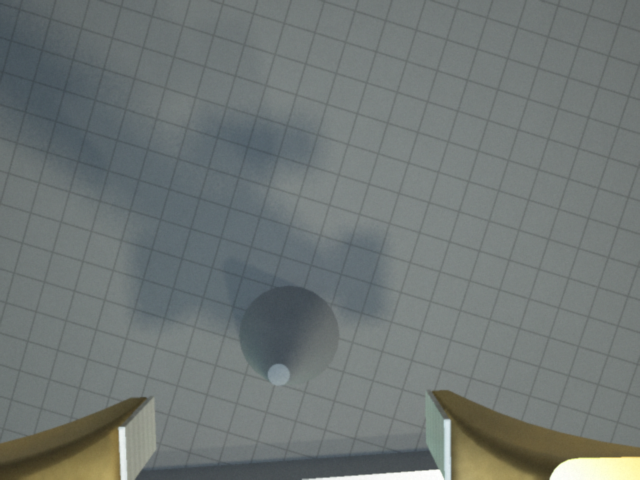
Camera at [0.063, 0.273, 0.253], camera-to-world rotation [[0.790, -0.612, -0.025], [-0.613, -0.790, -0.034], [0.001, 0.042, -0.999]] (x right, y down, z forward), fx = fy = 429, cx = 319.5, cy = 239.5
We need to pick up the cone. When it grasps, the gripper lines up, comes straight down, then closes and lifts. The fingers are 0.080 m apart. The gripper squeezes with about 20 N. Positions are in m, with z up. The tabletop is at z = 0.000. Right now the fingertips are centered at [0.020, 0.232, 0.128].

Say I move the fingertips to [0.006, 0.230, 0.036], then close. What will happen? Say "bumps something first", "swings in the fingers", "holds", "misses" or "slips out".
holds

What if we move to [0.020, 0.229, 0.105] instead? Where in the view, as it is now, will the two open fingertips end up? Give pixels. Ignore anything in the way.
[187, 400] and [415, 394]

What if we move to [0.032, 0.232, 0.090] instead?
[217, 357] and [425, 352]

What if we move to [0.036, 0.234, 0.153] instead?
[165, 426] and [503, 418]

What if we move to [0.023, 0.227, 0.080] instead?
[214, 372] and [410, 367]

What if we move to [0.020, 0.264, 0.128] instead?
[89, 339] and [361, 333]

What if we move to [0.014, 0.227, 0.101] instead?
[180, 410] and [402, 404]
